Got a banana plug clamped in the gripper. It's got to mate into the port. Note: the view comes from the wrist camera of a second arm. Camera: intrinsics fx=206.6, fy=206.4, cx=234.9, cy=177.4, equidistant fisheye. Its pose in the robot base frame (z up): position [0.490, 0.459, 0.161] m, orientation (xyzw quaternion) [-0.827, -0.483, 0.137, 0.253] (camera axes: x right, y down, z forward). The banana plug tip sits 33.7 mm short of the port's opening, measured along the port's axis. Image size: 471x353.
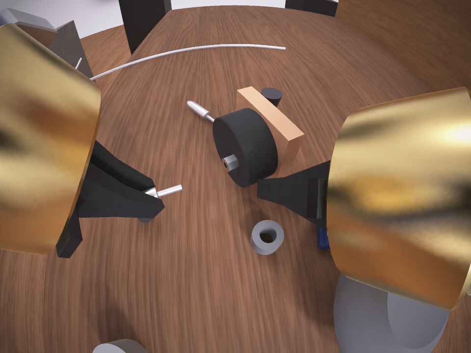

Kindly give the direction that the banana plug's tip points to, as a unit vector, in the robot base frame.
[0.08, 0.99, -0.09]
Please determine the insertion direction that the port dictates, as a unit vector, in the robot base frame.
[0.00, 1.00, 0.00]
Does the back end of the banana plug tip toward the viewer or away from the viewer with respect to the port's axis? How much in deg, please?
Unclear from this view: probably between 6 degrees toward and 27 degrees away. A closer look or another angle would help.
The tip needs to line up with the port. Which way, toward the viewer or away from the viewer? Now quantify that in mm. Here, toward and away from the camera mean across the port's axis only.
Can't tell exactly from this view: somewhere between 10.0 mm toward and 2.0 mm away. I'd look again from closer, or from another side.
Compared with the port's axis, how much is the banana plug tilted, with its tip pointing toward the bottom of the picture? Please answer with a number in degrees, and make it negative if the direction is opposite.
7
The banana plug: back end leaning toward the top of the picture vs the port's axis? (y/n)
Yes
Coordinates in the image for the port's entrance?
(225, 165)
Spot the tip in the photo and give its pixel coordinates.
(182, 186)
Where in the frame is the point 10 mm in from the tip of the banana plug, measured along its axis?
(168, 191)
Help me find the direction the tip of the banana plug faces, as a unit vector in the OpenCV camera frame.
[0.90, -0.29, 0.32]
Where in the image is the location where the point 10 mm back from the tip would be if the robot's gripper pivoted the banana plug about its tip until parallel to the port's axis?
(169, 192)
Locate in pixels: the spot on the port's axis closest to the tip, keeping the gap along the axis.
(181, 184)
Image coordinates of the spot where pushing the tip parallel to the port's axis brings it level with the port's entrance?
(225, 167)
